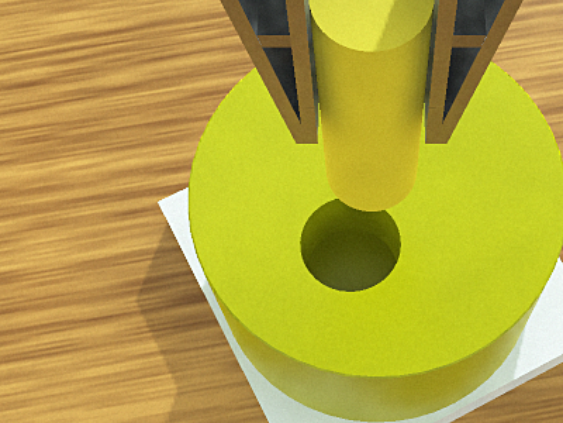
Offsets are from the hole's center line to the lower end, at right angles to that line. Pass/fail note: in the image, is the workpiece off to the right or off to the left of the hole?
Off to the right
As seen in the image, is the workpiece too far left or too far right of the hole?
Too far right
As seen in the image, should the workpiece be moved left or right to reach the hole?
Left
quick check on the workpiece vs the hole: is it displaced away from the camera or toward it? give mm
away from the camera, 4.3 mm
